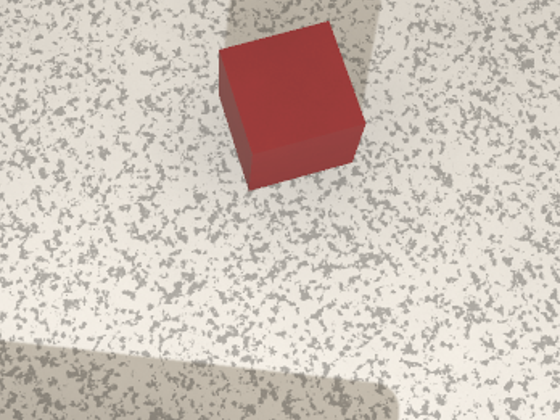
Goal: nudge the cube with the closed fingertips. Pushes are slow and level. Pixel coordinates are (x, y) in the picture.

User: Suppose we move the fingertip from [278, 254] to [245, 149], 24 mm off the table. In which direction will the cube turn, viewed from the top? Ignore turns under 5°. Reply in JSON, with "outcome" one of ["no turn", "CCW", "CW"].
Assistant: {"outcome": "CW"}
